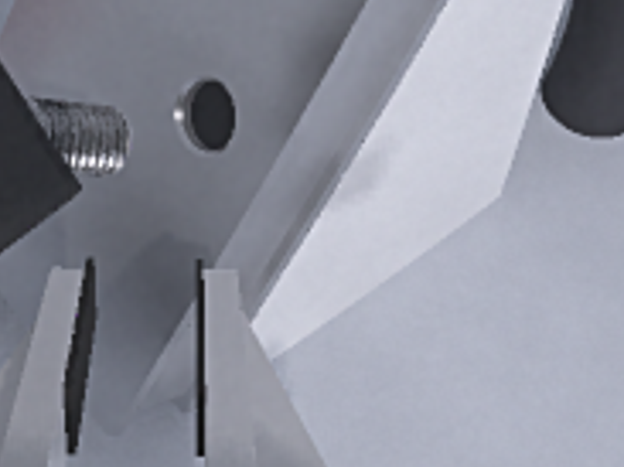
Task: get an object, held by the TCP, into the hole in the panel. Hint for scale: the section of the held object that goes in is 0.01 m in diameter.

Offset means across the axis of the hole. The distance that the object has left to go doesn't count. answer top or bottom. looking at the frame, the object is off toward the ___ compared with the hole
bottom
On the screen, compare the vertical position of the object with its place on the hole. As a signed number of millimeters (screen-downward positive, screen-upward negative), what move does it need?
-3 mm
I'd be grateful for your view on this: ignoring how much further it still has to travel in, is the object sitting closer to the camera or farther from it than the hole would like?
closer
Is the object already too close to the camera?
Yes
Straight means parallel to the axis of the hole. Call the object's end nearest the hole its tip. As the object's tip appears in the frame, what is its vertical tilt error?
Tip tilted down
